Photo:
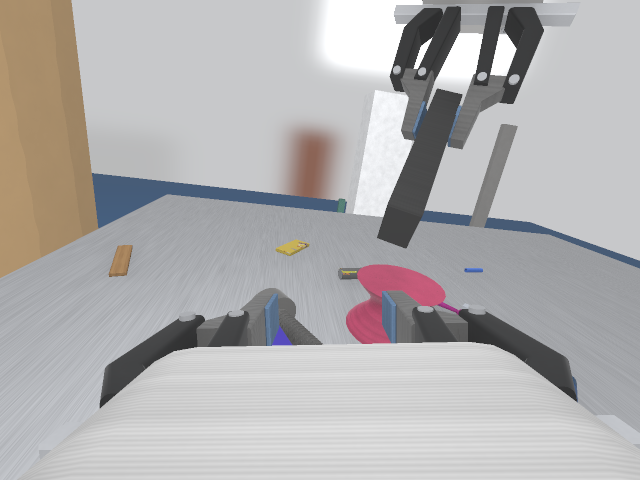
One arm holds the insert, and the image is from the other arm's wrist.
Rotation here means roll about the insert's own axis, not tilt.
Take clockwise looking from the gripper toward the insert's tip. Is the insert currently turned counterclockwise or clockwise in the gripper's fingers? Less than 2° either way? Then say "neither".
counterclockwise
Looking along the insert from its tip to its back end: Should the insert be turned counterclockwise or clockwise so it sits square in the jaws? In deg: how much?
counterclockwise, 10.2°
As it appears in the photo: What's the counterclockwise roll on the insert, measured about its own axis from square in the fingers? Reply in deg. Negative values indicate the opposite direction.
-10.2
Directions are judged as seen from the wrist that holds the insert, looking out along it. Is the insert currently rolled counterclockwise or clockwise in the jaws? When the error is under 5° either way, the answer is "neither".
counterclockwise
